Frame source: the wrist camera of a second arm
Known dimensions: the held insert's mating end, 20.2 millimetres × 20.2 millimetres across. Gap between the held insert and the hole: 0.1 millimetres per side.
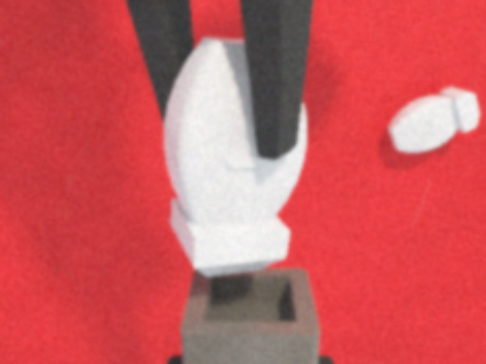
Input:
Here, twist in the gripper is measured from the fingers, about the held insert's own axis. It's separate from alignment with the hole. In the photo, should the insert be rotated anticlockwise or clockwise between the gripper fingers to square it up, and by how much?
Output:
It should be rotated 29° anticlockwise between the fingers.
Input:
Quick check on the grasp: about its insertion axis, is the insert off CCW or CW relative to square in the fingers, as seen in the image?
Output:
CW
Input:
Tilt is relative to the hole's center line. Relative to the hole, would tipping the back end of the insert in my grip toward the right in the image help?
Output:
No
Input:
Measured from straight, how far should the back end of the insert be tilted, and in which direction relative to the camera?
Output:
3°, away from the camera
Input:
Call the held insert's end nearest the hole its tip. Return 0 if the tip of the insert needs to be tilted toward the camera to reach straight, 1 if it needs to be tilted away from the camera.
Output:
0
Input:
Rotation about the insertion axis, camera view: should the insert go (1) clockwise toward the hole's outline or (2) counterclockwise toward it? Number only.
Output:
1
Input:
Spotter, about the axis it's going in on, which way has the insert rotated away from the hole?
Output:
Counterclockwise
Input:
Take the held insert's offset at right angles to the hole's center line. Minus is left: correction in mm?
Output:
6 mm
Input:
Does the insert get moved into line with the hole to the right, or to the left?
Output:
right
